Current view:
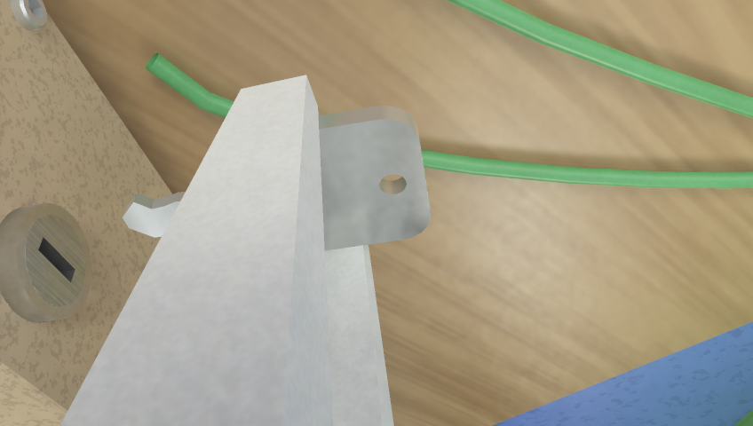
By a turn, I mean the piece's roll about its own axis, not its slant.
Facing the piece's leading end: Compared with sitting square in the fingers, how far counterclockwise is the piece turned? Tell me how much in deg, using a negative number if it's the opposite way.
0
